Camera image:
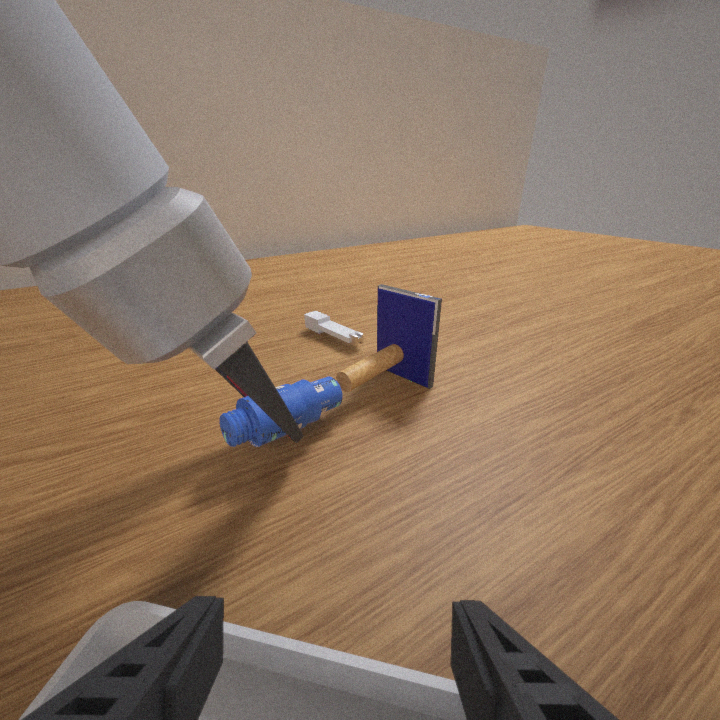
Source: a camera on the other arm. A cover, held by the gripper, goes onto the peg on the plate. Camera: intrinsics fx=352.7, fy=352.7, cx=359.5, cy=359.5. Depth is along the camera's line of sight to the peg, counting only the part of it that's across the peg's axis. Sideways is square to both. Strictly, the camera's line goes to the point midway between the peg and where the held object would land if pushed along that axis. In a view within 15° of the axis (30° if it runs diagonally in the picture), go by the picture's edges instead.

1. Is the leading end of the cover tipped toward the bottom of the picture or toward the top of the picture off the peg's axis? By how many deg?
down, 7.5 degrees
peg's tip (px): (343, 382)
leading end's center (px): (332, 391)
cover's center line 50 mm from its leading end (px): (256, 419)
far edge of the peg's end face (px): (338, 385)
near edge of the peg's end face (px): (349, 378)
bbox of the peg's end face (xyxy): [336, 371, 351, 392]
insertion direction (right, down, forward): [0.68, -0.35, 0.64]
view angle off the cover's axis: 55.7 degrees
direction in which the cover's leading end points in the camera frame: [0.73, -0.23, 0.64]
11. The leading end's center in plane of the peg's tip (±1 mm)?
no
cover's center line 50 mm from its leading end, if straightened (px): (261, 431)
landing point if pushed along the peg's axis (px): (344, 385)
